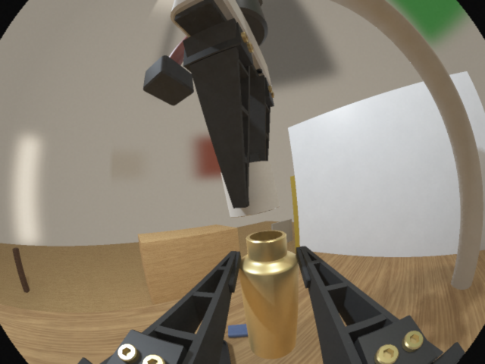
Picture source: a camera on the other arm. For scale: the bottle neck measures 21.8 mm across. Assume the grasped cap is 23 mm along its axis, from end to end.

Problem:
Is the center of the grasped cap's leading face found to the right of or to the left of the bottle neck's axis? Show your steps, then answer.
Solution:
Leading end at (254, 211), bottle neck at (266, 235)
Gap along the axis ≈ 13.9 mm
Pushed straight on, it lands at (257, 236)
Its miss has a component of 8.7 px to the left
Scale that way ≈ 1.87 px/mm
Offset = 8.7 / 1.87 = 4.7 mm
Answer: left
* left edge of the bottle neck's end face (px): (246, 237)
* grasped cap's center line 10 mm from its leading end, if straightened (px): (253, 192)
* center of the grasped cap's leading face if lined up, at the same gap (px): (263, 210)
